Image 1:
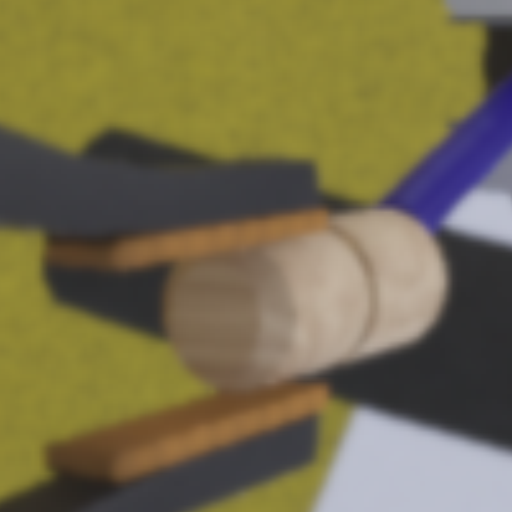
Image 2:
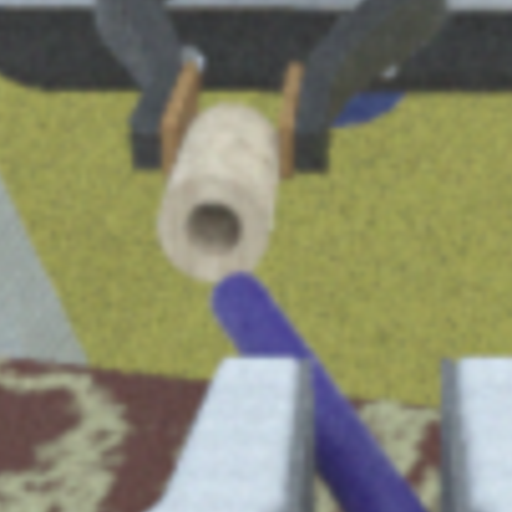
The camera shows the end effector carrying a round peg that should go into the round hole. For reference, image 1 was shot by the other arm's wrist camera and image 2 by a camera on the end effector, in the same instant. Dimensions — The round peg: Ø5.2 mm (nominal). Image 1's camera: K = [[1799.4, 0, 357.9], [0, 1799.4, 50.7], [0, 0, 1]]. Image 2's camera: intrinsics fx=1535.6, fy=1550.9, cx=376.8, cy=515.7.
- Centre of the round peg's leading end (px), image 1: x=394, y=228
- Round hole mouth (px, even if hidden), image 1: x=383, y=277
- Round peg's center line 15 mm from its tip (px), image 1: x=464, y=158
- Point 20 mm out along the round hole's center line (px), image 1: x=489, y=251
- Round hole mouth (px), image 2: x=213, y=228
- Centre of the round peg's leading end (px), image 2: x=238, y=299
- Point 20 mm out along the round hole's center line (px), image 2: x=191, y=315
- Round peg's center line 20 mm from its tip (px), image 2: x=304, y=396
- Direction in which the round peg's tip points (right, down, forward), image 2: [-0.34, -0.50, 0.80]
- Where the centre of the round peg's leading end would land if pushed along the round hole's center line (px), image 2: x=245, y=263
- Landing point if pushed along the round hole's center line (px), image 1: x=344, y=238
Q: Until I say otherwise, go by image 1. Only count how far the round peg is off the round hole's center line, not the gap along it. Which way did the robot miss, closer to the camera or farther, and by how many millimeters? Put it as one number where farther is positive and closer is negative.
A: +3 mm
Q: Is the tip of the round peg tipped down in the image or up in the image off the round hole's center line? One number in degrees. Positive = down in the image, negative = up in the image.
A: 19.5
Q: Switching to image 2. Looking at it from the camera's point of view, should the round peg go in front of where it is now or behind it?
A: front
